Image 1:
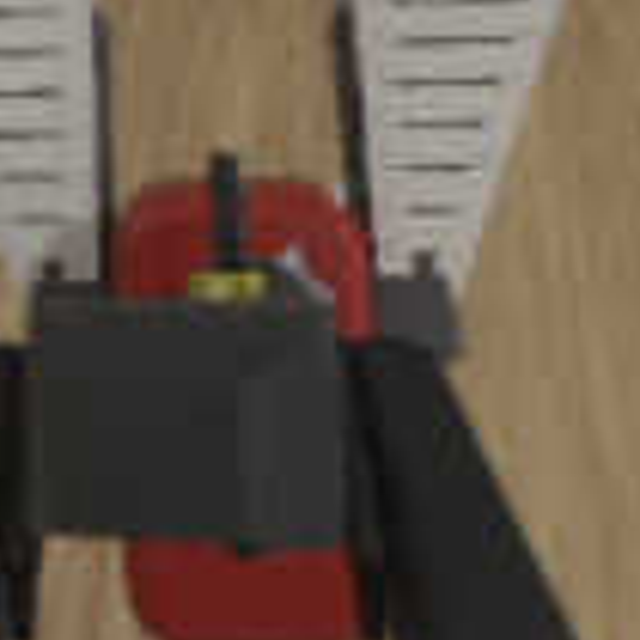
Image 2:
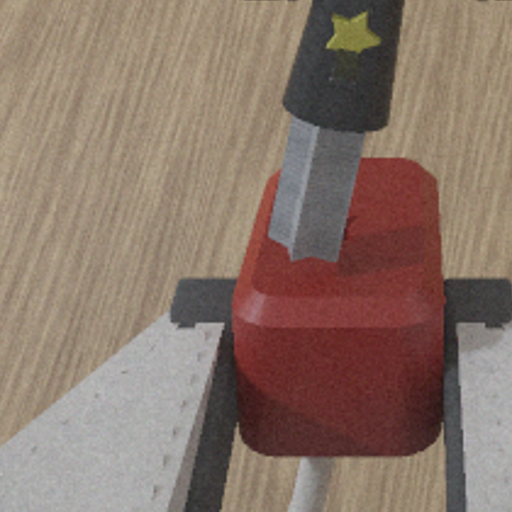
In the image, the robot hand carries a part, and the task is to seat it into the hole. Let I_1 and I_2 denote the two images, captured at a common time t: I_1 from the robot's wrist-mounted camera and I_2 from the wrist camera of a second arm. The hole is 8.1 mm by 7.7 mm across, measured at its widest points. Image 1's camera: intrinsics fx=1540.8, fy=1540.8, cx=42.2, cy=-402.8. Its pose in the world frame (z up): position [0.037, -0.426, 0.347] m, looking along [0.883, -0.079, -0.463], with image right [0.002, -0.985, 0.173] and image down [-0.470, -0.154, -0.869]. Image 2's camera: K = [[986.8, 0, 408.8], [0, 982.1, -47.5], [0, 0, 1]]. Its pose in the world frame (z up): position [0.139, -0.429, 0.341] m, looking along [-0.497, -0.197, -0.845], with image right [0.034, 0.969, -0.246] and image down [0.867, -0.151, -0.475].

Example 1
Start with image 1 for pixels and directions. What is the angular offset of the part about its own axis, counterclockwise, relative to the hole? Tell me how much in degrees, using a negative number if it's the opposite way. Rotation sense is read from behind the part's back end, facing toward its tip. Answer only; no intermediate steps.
0
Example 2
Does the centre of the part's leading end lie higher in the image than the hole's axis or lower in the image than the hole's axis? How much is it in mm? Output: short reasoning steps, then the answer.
Tip at (283, 292), hole at (273, 388)
Gap along the axis ≈ 2.4 mm
Pushed straight in, it lands at (281, 287)
Its miss has a component of 101.6 px up in the image
Scale that way ≈ 14.19 px/mm
Offset = 101.6 / 14.19 = 7.2 mm
Answer: higher, 7.2 mm
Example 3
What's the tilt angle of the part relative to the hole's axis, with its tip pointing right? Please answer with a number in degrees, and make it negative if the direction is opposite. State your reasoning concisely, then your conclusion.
Tip at (283, 292)
30 mm back along its center line: (209, 384)
If it were straight, that would be at (321, 373)
The difference has a component of 111.5 px left
At about 17.4 px/mm, that's 111.5 / 17.4 = 6.4 mm
Its back end leans asin(6.4 / 30) = 12° that way, so its tip points right
Answer: 12
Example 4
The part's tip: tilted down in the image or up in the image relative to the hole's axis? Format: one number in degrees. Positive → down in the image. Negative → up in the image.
-2
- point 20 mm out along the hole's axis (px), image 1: (294, 456)
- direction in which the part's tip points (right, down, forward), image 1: [0.29, 0.24, 0.93]
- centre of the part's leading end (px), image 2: (306, 244)
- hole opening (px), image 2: (324, 228)
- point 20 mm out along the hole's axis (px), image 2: (320, 47)
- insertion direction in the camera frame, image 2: [0.00, 0.97, 0.25]
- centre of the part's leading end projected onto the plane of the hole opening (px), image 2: (307, 266)
